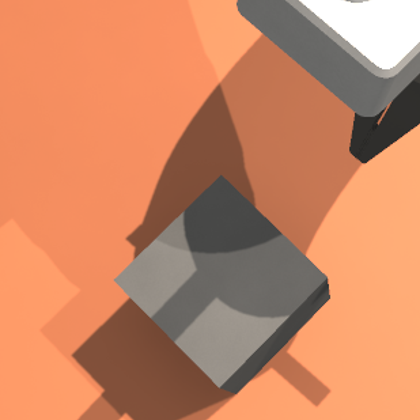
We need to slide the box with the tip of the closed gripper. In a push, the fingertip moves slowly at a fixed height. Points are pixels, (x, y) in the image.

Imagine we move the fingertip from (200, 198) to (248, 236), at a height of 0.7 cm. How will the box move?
It slides, and turns clockwise by about 20° (seen from above).
